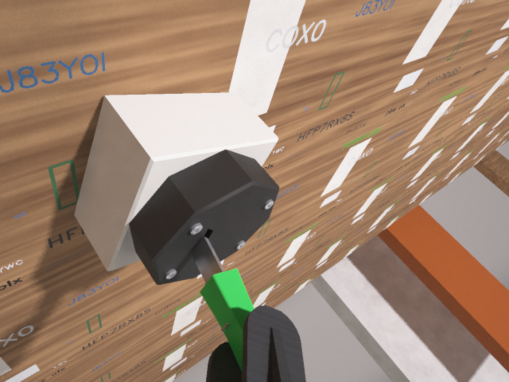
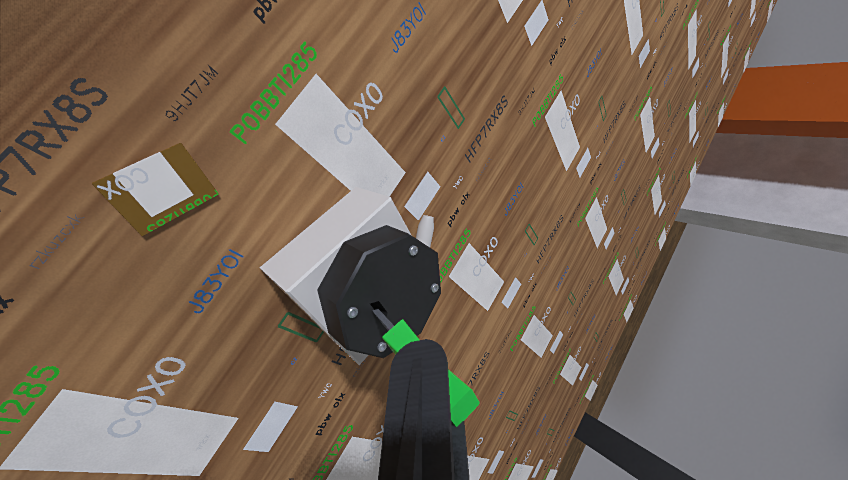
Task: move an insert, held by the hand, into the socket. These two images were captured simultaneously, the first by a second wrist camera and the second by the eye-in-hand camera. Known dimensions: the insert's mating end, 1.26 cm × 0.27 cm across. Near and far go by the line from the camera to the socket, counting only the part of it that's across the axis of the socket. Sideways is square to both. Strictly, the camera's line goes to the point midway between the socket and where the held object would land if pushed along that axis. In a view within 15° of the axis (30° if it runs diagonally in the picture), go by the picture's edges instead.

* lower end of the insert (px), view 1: (200, 244)
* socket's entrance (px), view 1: (204, 239)
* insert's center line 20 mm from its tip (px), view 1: (222, 289)
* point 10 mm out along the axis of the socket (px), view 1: (219, 259)
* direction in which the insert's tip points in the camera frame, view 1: [-0.48, -0.76, 0.45]
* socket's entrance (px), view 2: (380, 310)
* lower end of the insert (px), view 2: (379, 315)
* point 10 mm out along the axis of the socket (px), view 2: (393, 319)
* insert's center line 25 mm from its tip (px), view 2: (409, 347)
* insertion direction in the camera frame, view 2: [-0.67, -0.26, 0.69]
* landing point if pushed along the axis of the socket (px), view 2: (379, 315)
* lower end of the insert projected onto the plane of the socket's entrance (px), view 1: (199, 243)

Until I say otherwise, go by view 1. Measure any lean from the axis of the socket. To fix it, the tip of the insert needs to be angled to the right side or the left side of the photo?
It needs to be angled to the left side.

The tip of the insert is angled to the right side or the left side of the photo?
It is angled to the right side.

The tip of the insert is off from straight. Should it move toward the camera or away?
toward

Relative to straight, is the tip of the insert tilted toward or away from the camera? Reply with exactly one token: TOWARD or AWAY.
AWAY

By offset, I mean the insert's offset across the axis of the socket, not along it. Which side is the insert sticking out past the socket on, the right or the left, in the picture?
left

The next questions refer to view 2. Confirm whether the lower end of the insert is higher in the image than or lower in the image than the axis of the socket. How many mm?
2.2 mm lower

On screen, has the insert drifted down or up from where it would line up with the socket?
Down

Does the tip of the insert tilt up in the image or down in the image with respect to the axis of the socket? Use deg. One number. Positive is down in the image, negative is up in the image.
-9

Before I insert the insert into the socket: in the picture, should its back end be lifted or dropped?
Lifted
